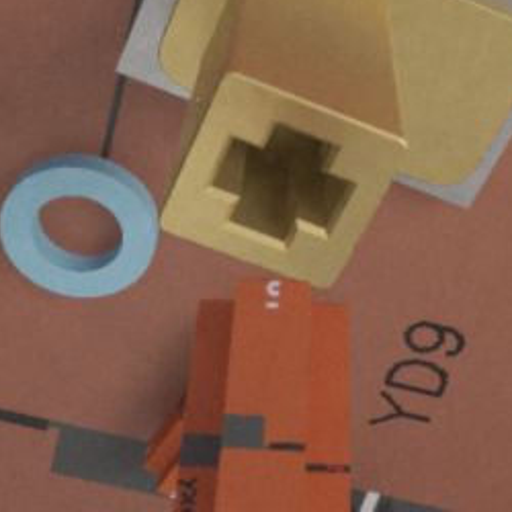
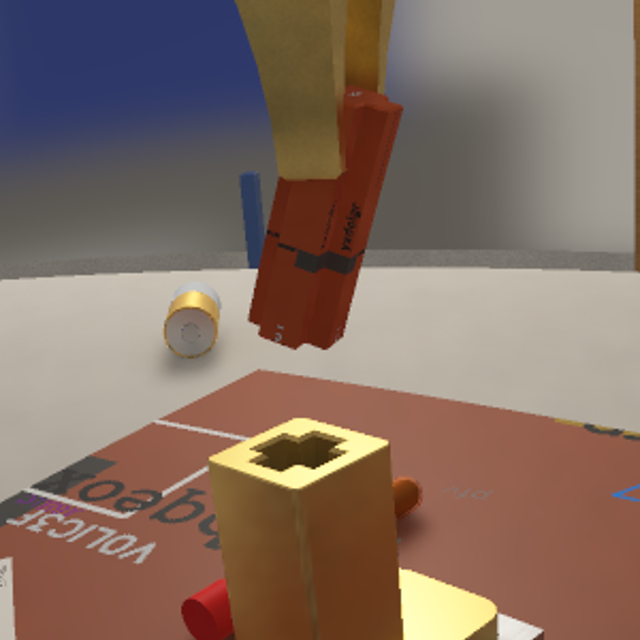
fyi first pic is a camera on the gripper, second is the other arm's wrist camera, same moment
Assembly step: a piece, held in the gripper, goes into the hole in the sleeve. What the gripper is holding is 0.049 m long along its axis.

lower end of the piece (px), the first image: (274, 318)
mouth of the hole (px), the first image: (279, 187)
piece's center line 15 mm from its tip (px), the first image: (267, 442)
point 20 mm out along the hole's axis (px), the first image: (272, 275)
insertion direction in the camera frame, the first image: [0.03, -0.41, 0.91]
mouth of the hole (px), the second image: (298, 450)
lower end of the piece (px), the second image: (294, 330)
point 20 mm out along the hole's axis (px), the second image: (288, 358)
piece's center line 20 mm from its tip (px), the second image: (316, 237)
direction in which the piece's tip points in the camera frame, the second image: [-0.26, 0.79, 0.55]
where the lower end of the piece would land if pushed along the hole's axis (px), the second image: (307, 449)
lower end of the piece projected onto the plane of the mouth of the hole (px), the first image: (284, 198)
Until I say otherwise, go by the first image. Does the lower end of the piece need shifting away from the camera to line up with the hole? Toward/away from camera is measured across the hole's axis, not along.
no
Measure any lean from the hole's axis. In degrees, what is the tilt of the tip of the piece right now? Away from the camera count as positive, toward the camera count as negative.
-19°
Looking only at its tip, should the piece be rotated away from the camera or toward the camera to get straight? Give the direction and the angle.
Away from the camera, 19°
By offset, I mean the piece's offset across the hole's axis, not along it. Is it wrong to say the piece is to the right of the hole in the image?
No
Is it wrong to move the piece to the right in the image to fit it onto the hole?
Yes
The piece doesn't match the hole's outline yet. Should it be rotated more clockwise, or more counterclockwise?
It should be rotated more clockwise.
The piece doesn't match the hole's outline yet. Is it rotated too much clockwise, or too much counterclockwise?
It's rotated too much counterclockwise.
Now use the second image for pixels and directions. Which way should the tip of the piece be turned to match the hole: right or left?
Right
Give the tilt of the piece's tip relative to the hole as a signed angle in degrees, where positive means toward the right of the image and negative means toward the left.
-17°
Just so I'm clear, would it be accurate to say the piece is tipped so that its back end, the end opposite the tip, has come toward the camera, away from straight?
Yes
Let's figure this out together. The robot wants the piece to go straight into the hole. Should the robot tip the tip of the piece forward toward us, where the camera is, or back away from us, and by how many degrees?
Forward toward us, 9 degrees.
